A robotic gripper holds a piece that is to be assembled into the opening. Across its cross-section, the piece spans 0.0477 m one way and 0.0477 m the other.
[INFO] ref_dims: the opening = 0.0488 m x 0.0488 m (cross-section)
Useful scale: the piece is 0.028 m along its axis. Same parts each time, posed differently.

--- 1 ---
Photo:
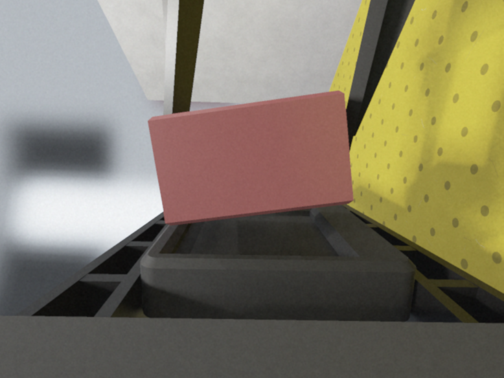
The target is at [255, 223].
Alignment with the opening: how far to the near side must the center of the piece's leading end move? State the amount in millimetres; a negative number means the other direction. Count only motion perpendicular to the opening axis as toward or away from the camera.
-3.6
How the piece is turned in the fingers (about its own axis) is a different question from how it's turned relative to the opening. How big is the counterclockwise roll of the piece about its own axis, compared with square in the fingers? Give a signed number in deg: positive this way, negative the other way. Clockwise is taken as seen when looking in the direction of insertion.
18
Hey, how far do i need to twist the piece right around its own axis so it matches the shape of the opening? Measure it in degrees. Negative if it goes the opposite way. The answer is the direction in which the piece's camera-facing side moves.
2
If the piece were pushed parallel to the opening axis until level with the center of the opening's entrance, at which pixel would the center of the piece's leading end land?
[256, 226]
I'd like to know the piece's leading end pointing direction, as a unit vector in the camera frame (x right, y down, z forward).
[0.13, 0.98, 0.13]
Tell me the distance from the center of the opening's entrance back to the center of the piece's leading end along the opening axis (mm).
9.8

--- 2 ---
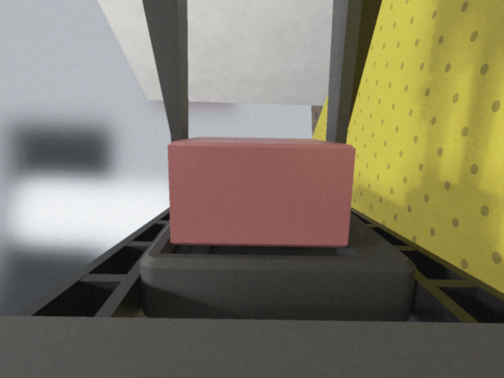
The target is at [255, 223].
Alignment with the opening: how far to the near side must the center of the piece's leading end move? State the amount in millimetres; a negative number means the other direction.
0.0
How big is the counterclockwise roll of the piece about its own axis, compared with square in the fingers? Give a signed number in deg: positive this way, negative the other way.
0
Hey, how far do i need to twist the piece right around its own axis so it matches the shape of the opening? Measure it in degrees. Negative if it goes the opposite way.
0
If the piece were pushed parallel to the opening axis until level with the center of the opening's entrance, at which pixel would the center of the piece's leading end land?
[255, 223]
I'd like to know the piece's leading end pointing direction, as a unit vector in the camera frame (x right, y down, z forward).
[-0.02, 0.98, 0.19]
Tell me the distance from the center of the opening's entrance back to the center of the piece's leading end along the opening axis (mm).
1.1

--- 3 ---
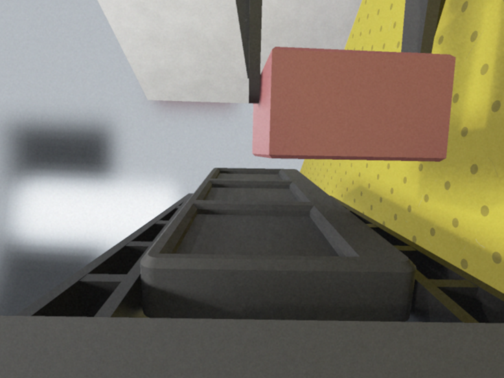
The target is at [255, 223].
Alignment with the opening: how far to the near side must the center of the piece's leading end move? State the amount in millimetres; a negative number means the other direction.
5.8
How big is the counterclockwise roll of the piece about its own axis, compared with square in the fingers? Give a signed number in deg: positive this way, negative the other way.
4
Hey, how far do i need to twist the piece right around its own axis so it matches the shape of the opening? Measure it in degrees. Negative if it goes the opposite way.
-4
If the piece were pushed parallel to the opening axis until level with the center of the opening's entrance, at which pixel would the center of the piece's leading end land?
[323, 222]
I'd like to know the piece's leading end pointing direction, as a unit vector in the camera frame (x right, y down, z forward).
[-0.02, 0.99, 0.11]
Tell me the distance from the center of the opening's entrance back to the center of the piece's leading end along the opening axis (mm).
23.1

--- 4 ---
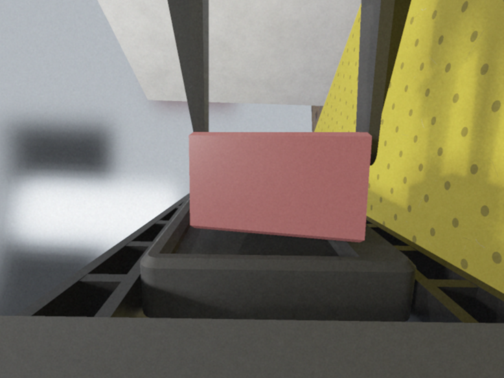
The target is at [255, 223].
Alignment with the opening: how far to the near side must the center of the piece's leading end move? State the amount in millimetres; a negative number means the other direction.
1.4
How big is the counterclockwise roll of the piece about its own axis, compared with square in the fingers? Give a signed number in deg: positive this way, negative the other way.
-15
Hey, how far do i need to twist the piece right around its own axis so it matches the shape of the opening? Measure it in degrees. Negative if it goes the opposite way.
15
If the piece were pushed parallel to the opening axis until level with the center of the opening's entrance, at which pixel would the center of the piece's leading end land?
[281, 223]
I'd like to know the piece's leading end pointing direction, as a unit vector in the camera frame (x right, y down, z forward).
[-0.01, 0.99, 0.14]
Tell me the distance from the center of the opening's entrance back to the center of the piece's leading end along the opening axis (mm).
3.0
